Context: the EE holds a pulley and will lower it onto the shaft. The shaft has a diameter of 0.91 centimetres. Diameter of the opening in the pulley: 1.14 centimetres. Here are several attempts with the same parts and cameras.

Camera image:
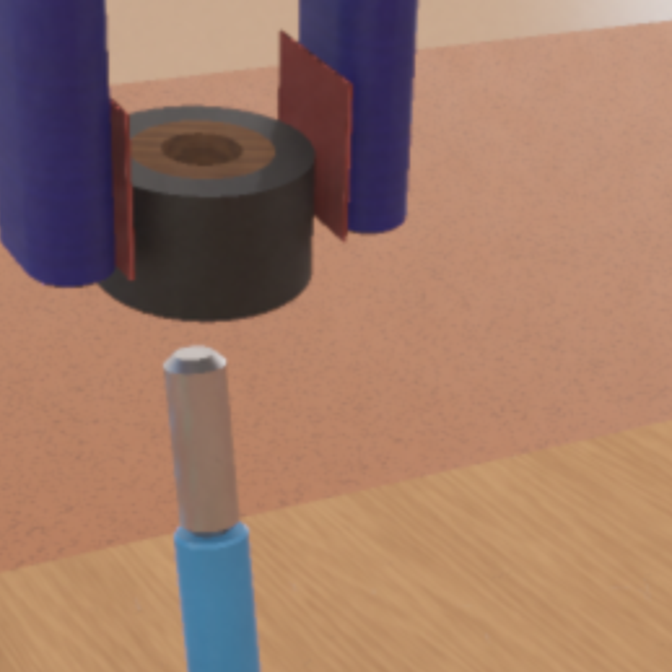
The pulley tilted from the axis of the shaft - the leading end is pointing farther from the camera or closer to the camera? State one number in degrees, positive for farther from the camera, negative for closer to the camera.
11

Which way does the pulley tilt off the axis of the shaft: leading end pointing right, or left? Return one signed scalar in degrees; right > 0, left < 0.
-4

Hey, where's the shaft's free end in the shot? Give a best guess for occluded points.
x=193, y=353

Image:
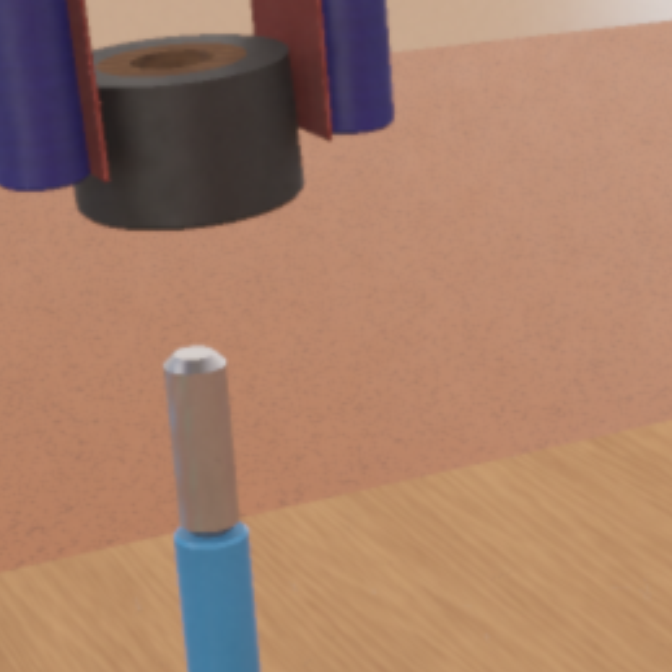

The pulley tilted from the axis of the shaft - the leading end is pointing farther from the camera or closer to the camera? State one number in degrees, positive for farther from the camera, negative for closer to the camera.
1

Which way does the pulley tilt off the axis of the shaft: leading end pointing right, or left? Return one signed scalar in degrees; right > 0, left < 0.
3

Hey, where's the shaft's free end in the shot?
x=193, y=353

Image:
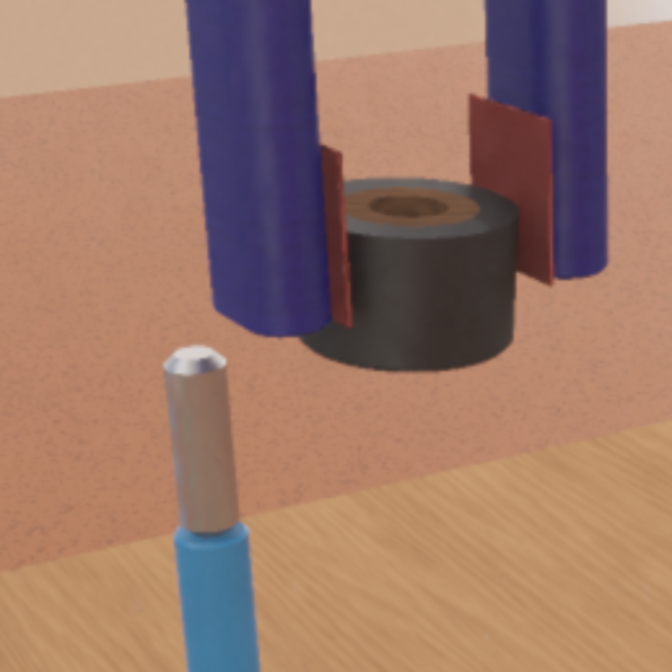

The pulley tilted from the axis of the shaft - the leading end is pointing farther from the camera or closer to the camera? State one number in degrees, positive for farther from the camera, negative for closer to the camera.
1

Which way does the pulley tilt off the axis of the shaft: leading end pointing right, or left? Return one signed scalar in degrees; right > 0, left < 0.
-4

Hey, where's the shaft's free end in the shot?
x=193, y=353

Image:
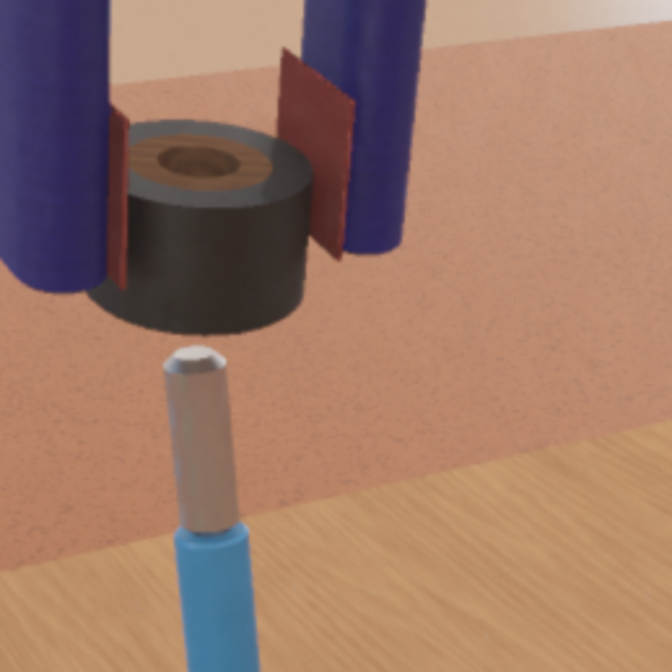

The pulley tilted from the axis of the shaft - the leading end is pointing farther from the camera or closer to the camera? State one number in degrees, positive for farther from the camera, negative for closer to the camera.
9

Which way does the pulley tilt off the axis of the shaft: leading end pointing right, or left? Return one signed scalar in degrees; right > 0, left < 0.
-7

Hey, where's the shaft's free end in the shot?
x=193, y=353

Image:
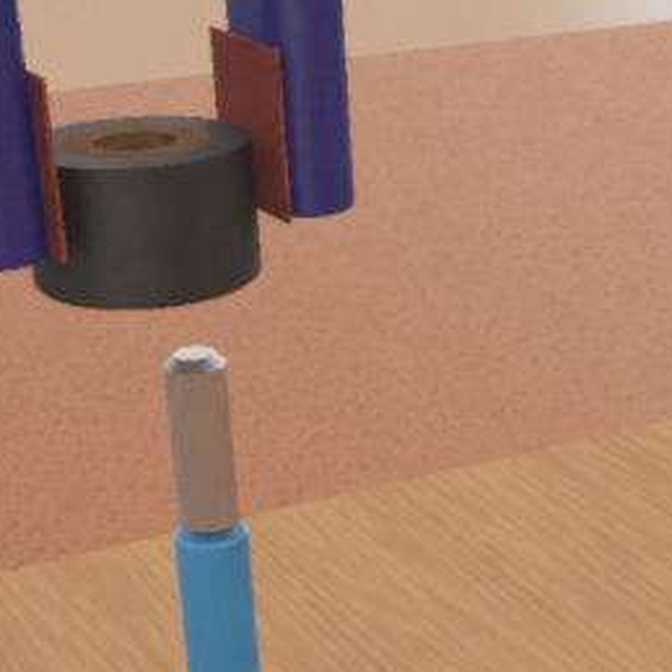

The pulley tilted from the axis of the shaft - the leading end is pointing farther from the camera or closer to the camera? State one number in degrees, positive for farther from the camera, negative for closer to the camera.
0

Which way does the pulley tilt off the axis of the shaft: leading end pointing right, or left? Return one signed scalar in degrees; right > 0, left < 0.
0

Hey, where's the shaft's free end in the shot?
x=193, y=353
